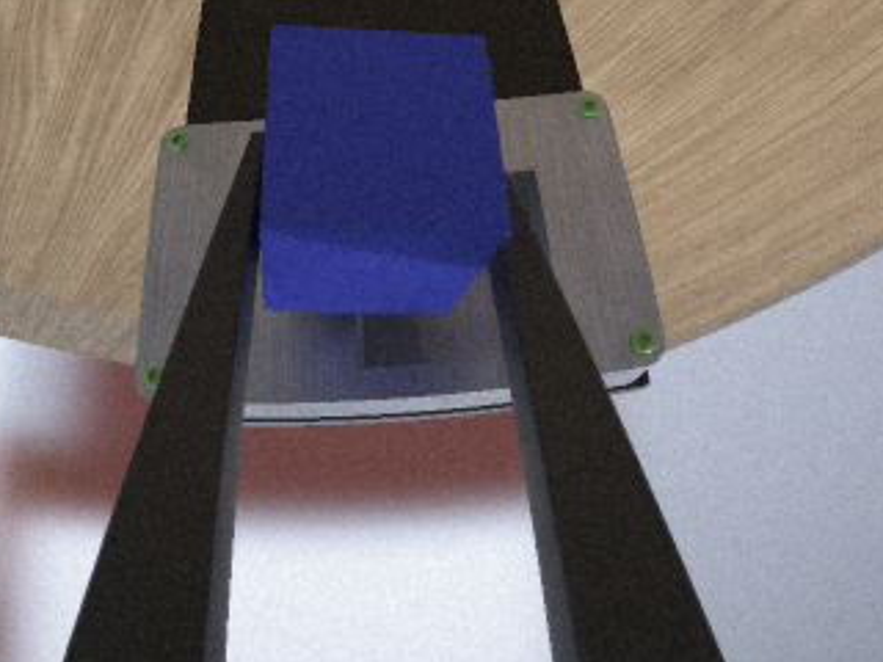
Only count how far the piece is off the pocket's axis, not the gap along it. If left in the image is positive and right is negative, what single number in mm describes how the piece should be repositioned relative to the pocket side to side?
-20 mm

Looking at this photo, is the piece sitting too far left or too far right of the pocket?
It's sitting too far left.

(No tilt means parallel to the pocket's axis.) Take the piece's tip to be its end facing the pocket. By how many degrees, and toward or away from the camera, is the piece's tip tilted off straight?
3 degrees, away from the camera.

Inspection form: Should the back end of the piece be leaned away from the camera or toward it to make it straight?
The back end should be leaned 3° away from the camera.

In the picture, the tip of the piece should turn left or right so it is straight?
right

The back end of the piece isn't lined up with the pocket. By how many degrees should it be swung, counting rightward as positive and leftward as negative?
-12°

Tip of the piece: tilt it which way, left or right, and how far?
12° to the right

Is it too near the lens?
No
